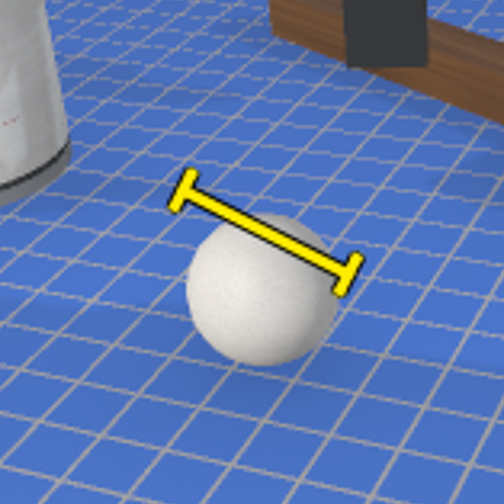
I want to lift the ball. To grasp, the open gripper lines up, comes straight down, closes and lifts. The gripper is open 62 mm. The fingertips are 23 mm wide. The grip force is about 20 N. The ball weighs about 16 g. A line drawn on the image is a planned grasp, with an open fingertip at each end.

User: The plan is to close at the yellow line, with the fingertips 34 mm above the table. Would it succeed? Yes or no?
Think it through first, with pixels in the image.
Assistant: Open fingertips: (183, 190) and (348, 274)
Way in: clear.
The fingers overlap it by 3 mm from their tips.
They meet a corner or a slope.
That's too steep for friction to hold.
Answer: No
